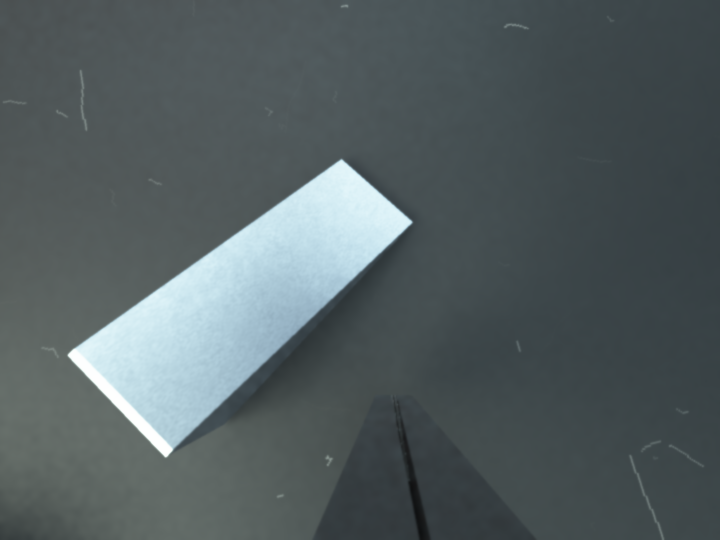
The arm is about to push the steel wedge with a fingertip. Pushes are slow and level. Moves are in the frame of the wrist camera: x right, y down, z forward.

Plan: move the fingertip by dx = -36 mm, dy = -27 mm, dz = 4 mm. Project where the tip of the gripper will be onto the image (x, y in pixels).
(271, 309)

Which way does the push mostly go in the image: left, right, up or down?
left

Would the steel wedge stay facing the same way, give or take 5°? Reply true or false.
false
